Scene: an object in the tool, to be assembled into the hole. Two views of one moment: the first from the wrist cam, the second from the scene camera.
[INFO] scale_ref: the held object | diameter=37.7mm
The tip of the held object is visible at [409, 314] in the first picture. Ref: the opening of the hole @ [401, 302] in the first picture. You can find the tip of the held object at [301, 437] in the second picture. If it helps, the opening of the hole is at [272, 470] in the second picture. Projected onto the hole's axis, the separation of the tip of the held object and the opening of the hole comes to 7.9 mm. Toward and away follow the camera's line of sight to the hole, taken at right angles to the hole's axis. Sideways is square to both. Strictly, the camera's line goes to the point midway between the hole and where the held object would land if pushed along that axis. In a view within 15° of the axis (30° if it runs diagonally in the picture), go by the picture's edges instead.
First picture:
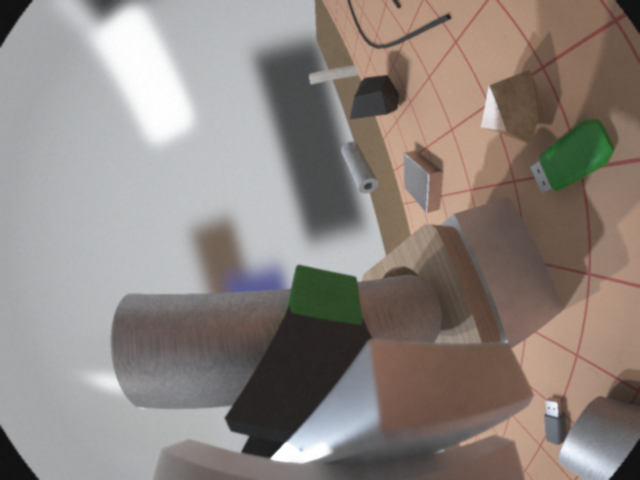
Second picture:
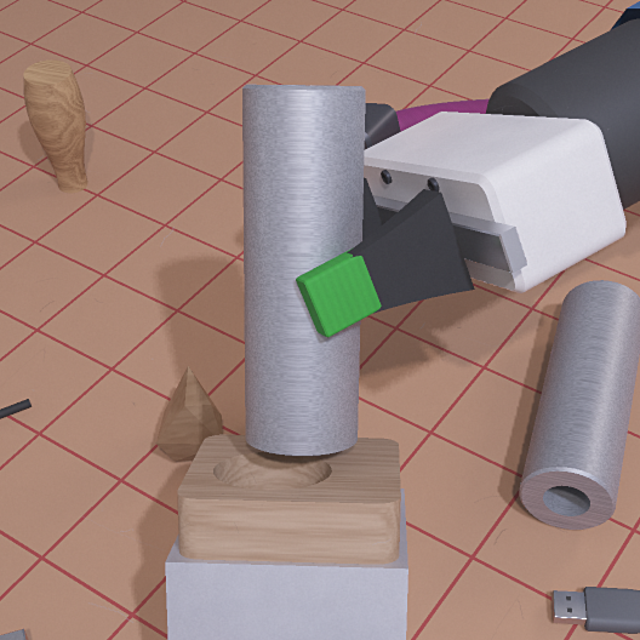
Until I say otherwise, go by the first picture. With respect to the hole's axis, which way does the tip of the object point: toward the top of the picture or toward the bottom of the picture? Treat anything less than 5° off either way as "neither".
neither
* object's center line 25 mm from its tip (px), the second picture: [302, 365]
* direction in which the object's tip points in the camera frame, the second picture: [-0.01, 0.95, 0.30]
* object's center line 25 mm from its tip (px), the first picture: [368, 325]
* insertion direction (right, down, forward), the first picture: [0.89, 0.01, 0.45]
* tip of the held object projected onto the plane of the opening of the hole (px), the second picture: [301, 460]
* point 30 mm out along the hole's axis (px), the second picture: [272, 381]
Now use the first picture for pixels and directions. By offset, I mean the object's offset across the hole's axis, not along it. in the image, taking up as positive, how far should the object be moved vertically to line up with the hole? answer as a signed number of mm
+7.1 mm
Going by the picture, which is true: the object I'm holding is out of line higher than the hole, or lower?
lower
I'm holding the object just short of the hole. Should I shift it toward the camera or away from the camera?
I should shift it away from the camera.
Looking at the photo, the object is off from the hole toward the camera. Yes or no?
Yes
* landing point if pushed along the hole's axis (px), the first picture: [420, 310]
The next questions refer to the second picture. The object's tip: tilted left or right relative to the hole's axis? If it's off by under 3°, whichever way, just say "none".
none
